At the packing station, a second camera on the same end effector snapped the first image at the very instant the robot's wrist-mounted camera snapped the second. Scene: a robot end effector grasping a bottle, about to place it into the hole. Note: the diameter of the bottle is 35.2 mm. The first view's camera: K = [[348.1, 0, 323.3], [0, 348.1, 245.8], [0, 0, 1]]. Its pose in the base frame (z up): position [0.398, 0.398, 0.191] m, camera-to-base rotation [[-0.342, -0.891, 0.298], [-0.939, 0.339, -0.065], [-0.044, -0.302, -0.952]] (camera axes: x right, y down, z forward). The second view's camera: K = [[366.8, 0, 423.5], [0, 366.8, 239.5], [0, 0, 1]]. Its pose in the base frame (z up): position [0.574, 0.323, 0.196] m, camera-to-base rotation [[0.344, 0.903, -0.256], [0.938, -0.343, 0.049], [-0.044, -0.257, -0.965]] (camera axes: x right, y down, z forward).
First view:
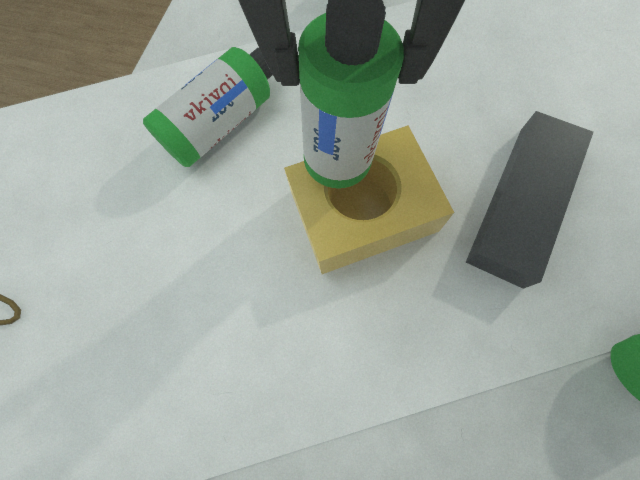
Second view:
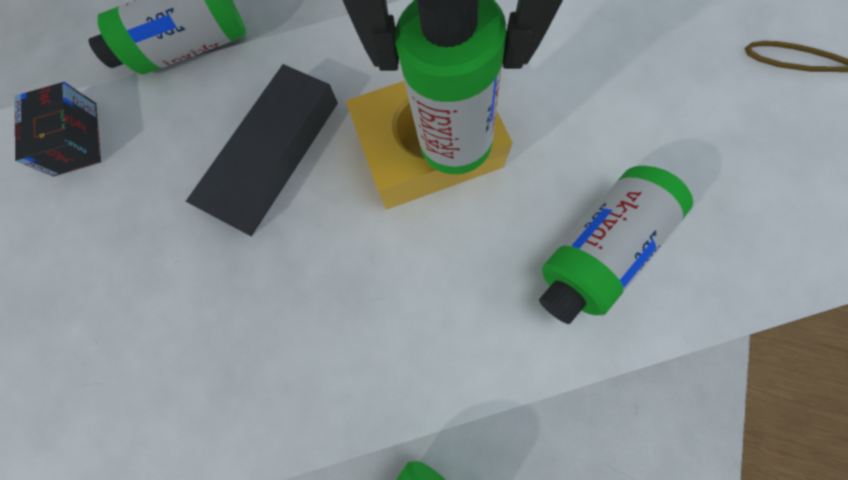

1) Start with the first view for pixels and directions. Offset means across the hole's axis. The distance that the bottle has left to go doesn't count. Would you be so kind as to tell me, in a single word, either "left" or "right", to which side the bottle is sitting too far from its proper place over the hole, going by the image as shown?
left

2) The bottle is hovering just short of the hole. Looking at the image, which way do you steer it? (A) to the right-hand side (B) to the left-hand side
A
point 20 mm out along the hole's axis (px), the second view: (429, 99)
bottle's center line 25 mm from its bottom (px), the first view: (341, 130)
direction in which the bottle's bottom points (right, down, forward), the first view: [-0.03, 0.29, 0.96]
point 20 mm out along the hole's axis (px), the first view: (365, 166)
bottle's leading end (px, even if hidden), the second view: (456, 144)
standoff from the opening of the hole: 3.7 mm
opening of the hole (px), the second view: (430, 124)
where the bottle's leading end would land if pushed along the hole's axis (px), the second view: (456, 147)

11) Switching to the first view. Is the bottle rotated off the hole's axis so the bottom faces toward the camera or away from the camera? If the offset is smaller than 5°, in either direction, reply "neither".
neither
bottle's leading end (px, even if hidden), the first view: (337, 159)

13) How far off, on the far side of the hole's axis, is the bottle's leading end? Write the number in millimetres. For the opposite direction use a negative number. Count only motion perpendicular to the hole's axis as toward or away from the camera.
+13.0

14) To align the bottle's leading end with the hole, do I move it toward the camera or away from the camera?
toward

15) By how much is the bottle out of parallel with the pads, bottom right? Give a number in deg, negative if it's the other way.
-4.1
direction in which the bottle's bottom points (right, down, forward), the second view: [0.12, 0.27, 0.96]
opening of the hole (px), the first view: (362, 186)
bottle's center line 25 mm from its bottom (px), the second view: (454, 113)
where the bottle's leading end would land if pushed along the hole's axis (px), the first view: (337, 163)
